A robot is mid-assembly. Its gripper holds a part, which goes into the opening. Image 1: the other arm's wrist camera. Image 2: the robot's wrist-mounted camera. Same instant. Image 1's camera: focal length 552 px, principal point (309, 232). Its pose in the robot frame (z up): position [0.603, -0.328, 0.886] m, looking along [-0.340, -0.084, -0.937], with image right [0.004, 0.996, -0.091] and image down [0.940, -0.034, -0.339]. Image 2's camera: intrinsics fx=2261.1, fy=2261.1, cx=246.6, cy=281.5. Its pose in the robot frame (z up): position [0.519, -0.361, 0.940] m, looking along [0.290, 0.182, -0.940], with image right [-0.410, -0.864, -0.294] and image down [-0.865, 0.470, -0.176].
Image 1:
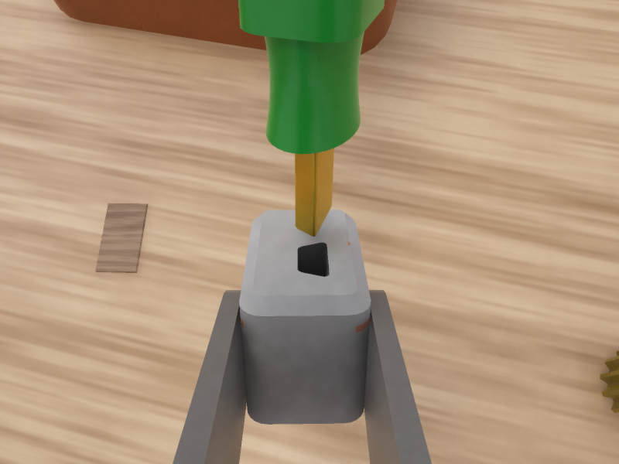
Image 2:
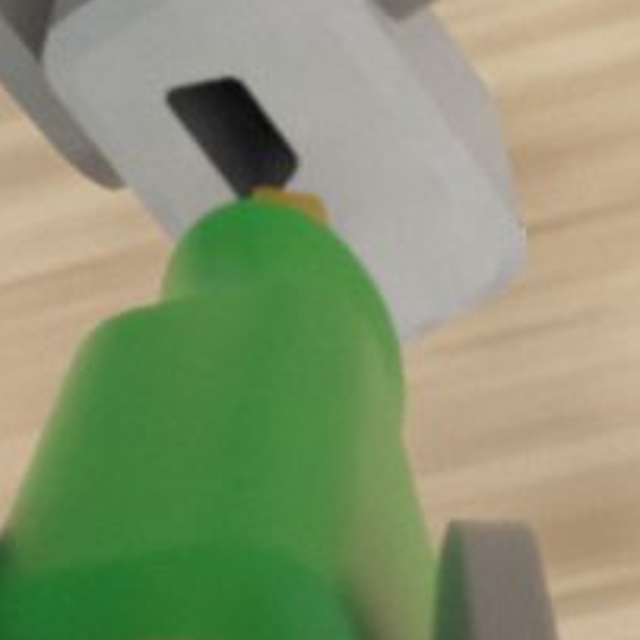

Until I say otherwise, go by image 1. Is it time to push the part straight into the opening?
No. Tilt the part's tail end 8 degrees away from the camera, pivoting on its tip. Roll it 19 degrees counterclockwise, as seen from its tail end. Move the part 8.4 mm toward the camera. Then guide it straight in.
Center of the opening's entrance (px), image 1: (312, 258)
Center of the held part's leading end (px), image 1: (312, 219)
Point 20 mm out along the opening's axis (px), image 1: (313, 152)
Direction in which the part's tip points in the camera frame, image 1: [-0.01, 0.80, 0.60]
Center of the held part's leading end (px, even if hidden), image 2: (303, 250)
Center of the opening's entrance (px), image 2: (239, 138)
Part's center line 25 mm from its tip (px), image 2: (274, 399)
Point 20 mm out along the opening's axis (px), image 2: (235, 272)
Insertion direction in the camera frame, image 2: [0.01, -0.48, 0.88]
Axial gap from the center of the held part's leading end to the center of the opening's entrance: 3.7 mm
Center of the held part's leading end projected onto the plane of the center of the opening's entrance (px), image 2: (303, 227)
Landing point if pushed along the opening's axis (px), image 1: (312, 236)
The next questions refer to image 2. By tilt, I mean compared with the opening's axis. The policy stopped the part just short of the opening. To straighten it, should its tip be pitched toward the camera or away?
Its tip should be pitched toward the camera.
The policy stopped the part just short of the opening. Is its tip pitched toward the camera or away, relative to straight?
Its tip is pitched away from the camera.
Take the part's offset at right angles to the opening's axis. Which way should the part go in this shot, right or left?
It should go left.
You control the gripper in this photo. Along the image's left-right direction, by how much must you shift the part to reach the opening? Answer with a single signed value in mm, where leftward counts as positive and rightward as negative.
+4.6 mm
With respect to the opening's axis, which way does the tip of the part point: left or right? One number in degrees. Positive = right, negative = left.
5
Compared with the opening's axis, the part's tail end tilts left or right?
Left
